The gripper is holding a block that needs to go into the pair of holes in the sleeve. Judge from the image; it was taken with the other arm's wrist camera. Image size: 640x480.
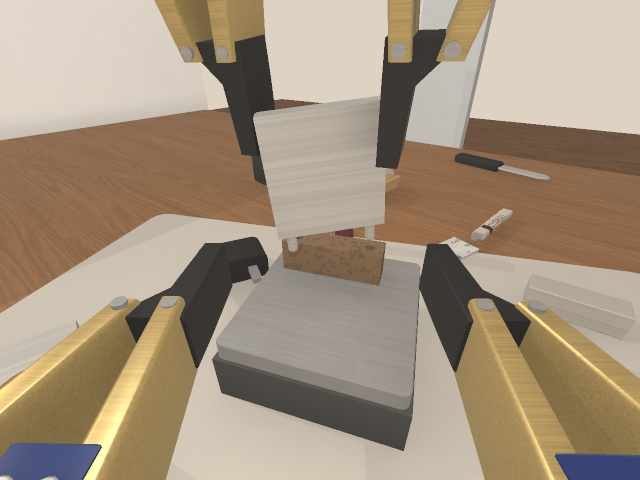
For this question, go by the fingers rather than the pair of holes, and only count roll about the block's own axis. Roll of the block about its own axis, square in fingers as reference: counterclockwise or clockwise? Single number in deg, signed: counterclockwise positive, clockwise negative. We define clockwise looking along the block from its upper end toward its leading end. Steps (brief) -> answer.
Across its leading end, its midline runs from (289, 250) to (374, 237)
Square in the fingers, that would run from (292, 239) to (375, 248)
So it's rolled about 25° counterclockwise
=> +25

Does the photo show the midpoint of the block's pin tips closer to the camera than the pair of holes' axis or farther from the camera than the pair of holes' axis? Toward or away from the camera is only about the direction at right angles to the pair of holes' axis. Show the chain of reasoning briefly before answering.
Leading end at (332, 243), pair of holes at (333, 241)
Gap along the axis ≈ 2.4 mm
Pushed straight in, it lands at (331, 247)
Its miss has a component of 6.1 px closer to the camera
Scale that way ≈ 0.98 px/mm
Offset = 6.1 / 0.98 = 6.2 mm
=> closer

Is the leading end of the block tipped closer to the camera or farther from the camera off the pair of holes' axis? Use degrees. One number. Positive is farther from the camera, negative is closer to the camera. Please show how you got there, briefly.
Leading end at (332, 243)
50 mm back along its center line: (323, 150)
If it were straight, that would be at (333, 147)
The difference has a component of 2.0 px closer to the camera
At about 0.61 px/mm, that's 2.0 / 0.61 = 3.3 mm
Its upper end leans asin(3.3 / 50) = 4° that way, so its leading end points farther from the camera
=> +4

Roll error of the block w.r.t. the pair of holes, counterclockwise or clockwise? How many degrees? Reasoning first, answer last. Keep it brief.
Across its leading end, its midline runs from (289, 250) to (374, 237)
Matched to the pair of holes, that would run from (292, 239) to (375, 248)
So it's rolled about 24° counterclockwise
=> counterclockwise, 24 degrees
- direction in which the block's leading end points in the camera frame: [0.10, 0.82, 0.56]
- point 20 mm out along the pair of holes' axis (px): (334, 208)
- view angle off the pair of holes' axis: 59 degrees
